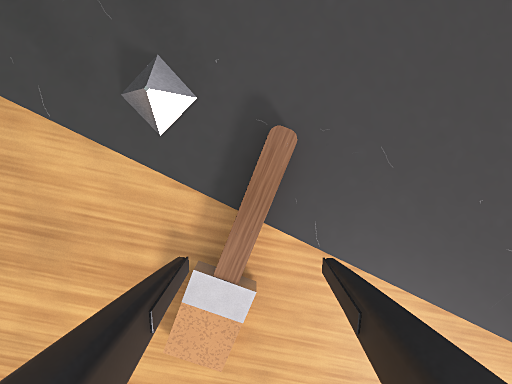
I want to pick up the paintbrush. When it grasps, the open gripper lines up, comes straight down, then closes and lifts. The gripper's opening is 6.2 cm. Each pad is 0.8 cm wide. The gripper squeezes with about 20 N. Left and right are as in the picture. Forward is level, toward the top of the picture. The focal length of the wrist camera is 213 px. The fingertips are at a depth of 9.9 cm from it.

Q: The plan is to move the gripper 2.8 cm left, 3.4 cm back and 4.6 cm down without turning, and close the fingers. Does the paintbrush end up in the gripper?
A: Yes.

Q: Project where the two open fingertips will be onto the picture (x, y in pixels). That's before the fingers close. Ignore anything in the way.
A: (171, 276) and (259, 277)

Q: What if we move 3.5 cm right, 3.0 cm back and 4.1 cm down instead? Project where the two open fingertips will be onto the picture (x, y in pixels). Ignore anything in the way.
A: (261, 275) and (352, 276)

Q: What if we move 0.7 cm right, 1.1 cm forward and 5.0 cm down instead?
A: (221, 213) and (311, 214)

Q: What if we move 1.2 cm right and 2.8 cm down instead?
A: (224, 240) and (328, 241)

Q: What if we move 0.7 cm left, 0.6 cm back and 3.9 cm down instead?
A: (197, 241) and (292, 242)

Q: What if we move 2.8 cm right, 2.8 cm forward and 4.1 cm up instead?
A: (244, 243) and (489, 244)

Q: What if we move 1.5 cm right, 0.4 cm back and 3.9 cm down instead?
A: (231, 239) and (326, 240)
